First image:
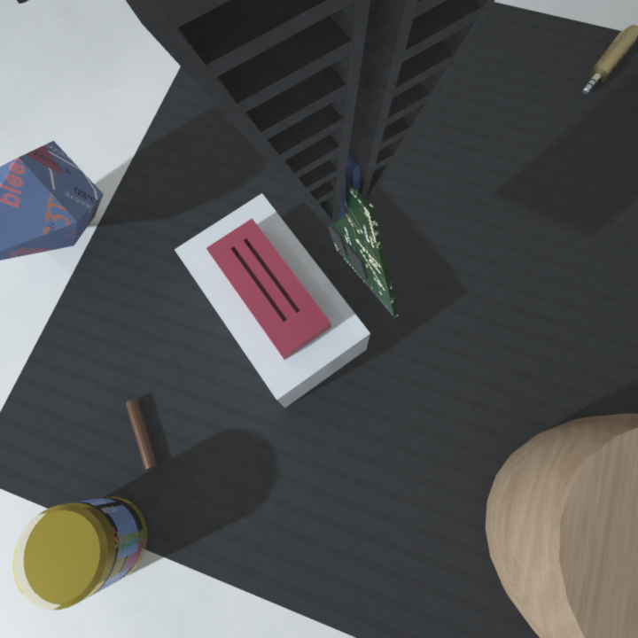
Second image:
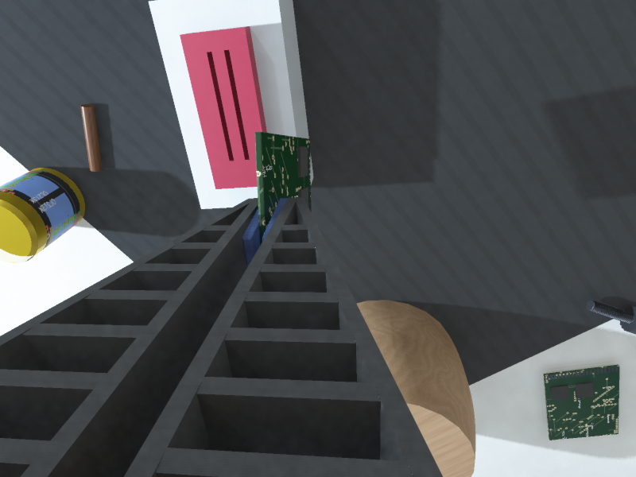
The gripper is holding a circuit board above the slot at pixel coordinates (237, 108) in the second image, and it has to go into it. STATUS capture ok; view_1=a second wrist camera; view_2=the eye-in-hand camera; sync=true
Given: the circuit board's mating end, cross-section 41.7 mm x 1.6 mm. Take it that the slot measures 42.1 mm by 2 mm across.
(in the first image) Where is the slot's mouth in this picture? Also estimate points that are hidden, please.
(271, 274)
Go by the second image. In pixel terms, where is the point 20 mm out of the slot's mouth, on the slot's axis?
(222, 120)
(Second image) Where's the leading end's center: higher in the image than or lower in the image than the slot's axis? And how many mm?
28 mm lower
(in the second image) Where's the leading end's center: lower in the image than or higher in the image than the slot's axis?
lower
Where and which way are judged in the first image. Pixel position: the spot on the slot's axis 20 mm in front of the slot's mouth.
(264, 256)
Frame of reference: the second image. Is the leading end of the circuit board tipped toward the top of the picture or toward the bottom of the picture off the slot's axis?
down
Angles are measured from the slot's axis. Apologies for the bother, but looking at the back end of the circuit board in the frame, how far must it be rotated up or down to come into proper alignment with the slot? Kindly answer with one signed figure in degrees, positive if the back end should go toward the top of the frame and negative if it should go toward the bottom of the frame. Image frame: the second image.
-17.2°
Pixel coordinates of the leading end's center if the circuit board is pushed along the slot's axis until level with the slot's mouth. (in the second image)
(314, 178)
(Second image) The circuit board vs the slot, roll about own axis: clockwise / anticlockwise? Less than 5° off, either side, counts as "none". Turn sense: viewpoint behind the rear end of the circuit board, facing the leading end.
none
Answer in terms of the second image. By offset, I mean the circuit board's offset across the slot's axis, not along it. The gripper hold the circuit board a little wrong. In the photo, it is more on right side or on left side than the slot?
Right side
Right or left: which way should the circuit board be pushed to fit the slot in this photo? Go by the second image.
It should be pushed to the left.
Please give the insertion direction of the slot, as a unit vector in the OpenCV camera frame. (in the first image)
[0.04, 0.28, 0.96]
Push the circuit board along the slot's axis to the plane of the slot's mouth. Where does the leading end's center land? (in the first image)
(363, 294)
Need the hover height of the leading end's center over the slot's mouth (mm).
17
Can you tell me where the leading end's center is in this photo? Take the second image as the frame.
(308, 194)
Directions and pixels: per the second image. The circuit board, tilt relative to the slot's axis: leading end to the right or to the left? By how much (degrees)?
4.1° right
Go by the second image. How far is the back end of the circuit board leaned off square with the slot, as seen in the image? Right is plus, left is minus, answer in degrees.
-4.1°
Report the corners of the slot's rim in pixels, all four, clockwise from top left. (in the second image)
(223, 50), (229, 49), (249, 159), (245, 159)
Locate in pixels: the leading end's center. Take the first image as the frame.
(365, 281)
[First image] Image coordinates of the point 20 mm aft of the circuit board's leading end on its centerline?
(356, 251)
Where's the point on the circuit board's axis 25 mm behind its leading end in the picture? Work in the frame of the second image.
(294, 202)
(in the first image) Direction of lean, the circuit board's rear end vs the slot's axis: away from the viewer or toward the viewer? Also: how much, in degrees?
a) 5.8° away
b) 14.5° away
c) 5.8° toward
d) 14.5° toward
b
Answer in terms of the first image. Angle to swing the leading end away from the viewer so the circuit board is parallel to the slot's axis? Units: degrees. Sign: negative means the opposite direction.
+14.5
